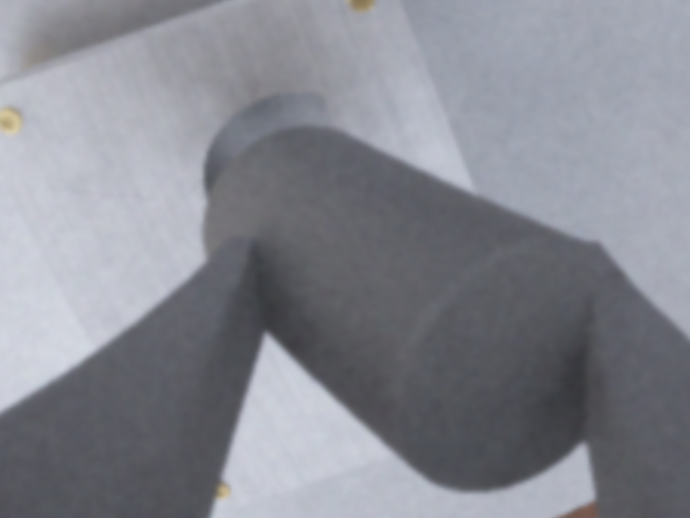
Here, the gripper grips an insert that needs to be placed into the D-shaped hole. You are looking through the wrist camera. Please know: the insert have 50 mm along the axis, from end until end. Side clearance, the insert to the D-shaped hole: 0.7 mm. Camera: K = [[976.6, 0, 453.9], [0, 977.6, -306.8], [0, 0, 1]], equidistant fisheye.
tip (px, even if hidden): (300, 222)
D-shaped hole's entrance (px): (298, 180)
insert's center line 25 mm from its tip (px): (392, 287)
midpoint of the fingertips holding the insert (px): (414, 293)
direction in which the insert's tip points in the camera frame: [-0.55, 0.16, 0.82]
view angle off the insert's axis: 31°
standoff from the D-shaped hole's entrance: 20.4 mm
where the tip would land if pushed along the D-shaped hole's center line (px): (285, 165)
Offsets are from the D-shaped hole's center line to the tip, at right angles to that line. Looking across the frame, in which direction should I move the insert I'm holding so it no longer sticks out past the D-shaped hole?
To the right.
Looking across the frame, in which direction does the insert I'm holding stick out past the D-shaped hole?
To the left.
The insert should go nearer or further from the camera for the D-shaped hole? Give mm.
Further, 3.0 mm.
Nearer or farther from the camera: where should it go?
farther
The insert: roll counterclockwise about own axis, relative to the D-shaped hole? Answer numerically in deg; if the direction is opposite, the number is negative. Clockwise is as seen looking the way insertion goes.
-19
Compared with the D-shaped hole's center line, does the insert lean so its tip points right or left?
left
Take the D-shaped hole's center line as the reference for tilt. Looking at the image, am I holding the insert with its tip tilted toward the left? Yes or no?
Yes
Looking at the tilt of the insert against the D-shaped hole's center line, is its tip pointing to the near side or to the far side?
far side
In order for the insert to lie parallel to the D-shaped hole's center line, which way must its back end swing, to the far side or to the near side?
far side
